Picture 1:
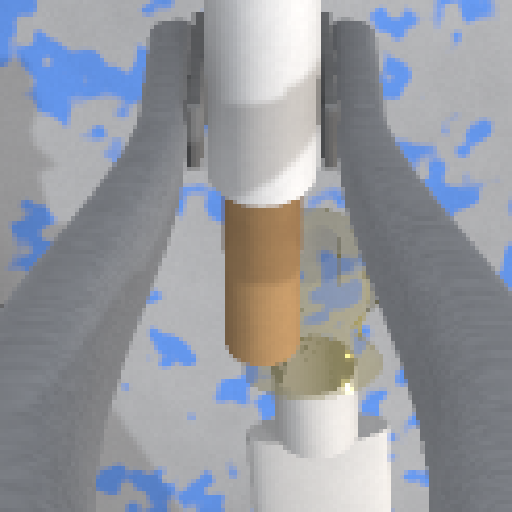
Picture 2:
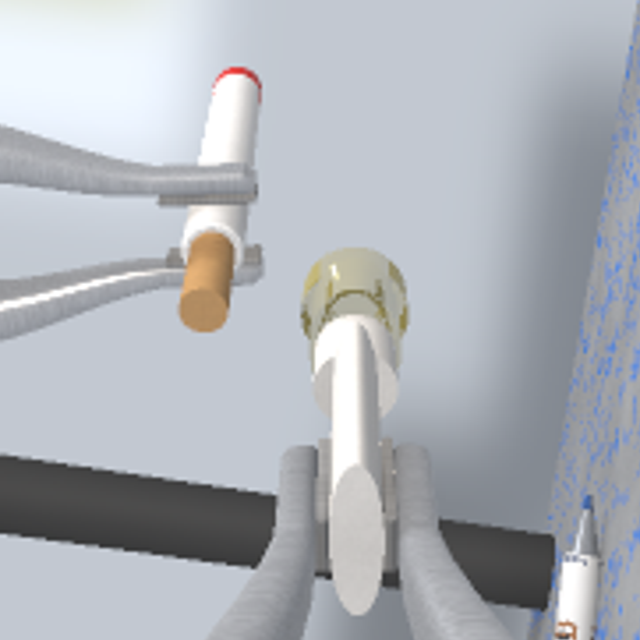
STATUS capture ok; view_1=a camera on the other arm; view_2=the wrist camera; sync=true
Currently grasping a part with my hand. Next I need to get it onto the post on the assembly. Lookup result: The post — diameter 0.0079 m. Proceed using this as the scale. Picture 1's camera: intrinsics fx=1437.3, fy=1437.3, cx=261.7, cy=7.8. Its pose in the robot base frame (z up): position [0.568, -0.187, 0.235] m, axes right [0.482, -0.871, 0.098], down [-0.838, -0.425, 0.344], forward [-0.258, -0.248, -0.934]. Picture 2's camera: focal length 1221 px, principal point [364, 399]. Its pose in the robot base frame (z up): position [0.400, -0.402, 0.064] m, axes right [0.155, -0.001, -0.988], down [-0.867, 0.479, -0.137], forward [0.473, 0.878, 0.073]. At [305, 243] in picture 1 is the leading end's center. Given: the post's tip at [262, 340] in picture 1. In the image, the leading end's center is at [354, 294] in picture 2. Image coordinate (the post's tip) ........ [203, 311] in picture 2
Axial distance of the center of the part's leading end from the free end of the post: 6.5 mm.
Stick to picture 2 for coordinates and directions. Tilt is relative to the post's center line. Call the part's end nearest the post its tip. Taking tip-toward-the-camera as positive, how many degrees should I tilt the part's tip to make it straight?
3.6 degrees
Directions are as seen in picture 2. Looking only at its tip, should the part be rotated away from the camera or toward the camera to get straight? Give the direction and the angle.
Toward the camera, 3.6°
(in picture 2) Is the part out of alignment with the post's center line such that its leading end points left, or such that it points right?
Right
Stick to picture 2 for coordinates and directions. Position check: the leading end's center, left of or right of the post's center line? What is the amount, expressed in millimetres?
Right, 23.1 mm
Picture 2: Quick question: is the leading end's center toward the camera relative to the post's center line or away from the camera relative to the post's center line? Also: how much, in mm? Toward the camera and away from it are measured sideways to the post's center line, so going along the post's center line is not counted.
Toward, 7.6 mm
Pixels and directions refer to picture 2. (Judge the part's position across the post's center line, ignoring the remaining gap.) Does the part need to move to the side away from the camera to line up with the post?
Yes
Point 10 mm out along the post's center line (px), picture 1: [262, 408]
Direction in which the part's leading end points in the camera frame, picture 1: [-0.07, -0.88, -0.48]
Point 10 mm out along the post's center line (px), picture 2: [198, 342]
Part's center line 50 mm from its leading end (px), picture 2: [356, 466]
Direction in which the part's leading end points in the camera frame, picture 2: [-0.01, -0.47, 0.88]
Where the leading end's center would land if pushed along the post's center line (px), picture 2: [353, 275]
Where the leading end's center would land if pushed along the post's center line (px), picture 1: [305, 201]
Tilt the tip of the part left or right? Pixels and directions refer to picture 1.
Right
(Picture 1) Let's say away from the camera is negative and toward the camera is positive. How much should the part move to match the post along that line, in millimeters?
+23.9 mm
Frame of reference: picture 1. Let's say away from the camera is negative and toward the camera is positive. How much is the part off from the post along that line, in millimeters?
-23.9 mm
